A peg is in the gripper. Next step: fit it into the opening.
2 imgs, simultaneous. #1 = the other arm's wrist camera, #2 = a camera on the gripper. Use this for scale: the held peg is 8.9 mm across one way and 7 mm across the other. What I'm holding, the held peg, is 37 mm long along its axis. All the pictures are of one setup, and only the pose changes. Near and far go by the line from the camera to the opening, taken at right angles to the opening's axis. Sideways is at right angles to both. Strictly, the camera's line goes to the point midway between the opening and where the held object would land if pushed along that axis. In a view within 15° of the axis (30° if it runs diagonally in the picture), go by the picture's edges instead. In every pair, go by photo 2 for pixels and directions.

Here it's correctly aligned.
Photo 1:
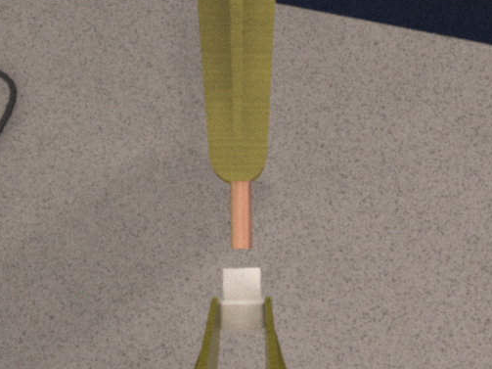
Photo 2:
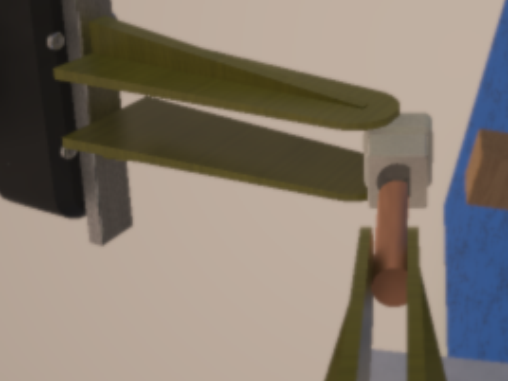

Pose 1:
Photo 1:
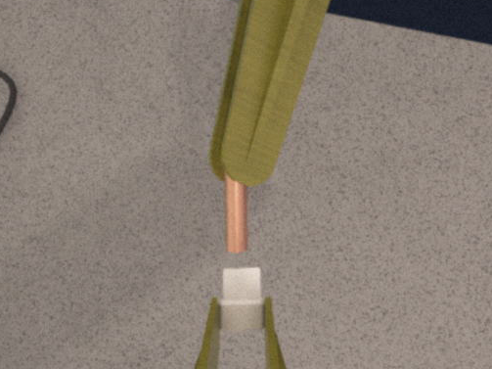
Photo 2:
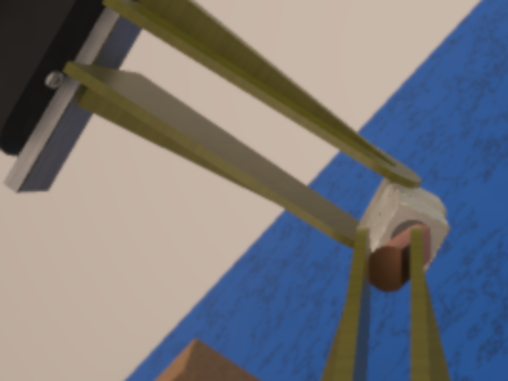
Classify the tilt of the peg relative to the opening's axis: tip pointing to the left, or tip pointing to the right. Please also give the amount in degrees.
right, 12.2 degrees
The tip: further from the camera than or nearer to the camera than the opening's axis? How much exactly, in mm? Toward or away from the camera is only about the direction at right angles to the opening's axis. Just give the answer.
nearer, 1 mm
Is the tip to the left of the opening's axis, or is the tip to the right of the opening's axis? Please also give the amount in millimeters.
right, 2 mm
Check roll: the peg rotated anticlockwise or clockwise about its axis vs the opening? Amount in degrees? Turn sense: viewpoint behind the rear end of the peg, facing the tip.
anticlockwise, 30.1 degrees
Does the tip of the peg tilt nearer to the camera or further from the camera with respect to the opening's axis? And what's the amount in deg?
further, 16.7 degrees
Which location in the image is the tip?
[420, 243]

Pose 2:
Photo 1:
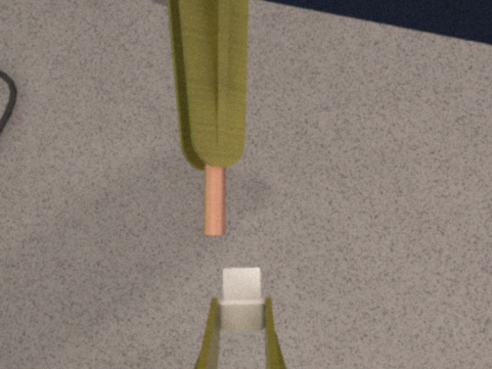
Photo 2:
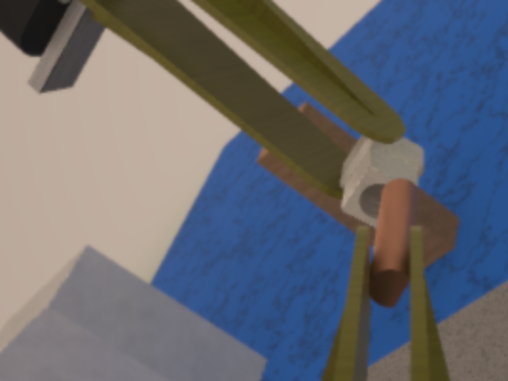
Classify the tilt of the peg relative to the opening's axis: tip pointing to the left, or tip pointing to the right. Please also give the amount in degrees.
right, 1.7 degrees
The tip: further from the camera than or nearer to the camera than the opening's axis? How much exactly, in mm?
nearer, 10 mm
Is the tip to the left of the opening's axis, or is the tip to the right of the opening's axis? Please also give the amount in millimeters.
right, 5 mm
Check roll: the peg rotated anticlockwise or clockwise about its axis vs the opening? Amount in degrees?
anticlockwise, 3.4 degrees
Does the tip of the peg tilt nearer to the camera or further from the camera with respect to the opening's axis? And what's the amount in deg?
nearer, 0.2 degrees
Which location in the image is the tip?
[400, 195]

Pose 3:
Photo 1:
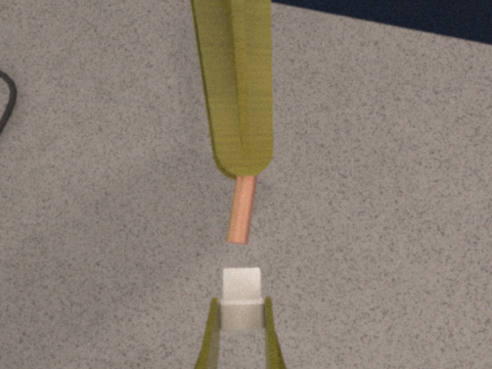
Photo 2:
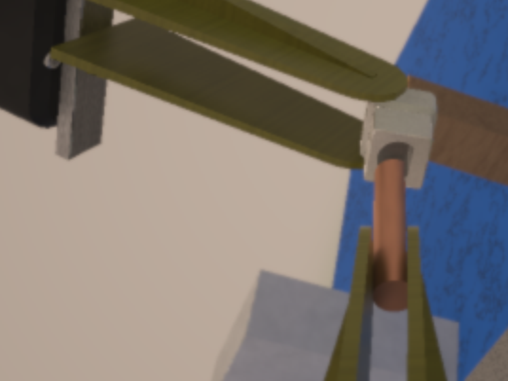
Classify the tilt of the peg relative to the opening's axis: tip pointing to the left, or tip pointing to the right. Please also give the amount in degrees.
left, 1.1 degrees
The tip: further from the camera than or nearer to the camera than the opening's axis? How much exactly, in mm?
nearer, 2 mm
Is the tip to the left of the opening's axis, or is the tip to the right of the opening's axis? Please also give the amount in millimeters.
left, 1 mm
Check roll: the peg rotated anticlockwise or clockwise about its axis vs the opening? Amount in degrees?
anticlockwise, 13.0 degrees
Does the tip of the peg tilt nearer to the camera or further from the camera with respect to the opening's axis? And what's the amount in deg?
nearer, 9.5 degrees
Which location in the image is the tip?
[393, 174]

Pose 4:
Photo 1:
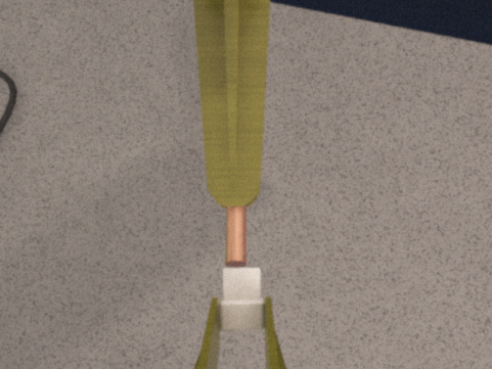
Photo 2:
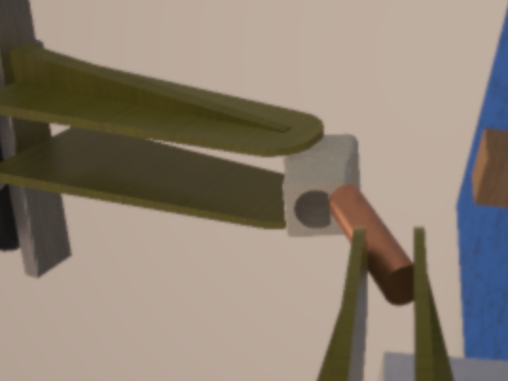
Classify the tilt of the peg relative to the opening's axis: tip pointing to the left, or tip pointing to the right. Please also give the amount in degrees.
left, 21.3 degrees
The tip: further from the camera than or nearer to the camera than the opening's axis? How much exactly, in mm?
nearer, 4 mm
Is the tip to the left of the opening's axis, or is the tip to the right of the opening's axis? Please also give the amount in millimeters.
right, 7 mm
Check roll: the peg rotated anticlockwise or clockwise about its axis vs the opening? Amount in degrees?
anticlockwise, 0.4 degrees
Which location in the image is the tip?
[346, 201]
